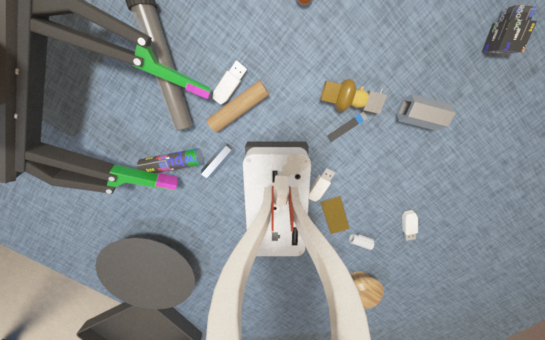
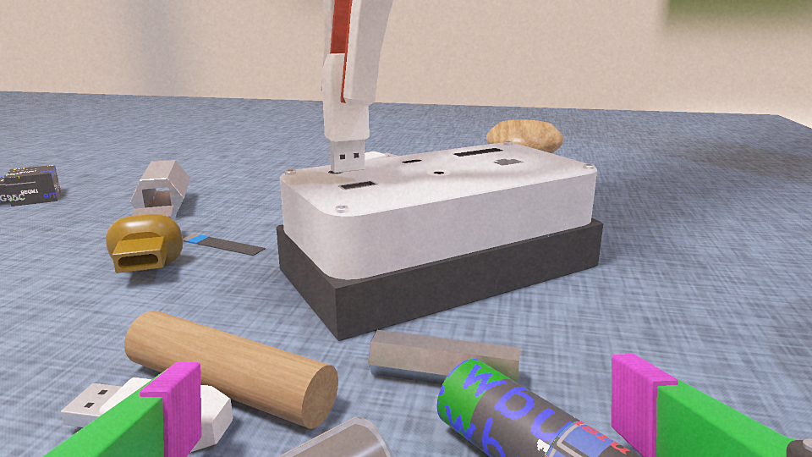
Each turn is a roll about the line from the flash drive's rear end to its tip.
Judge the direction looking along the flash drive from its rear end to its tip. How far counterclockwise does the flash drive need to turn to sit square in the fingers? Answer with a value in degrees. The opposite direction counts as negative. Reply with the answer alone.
+6

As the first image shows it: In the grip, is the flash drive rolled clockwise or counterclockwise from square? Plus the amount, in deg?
Clockwise, 6 degrees
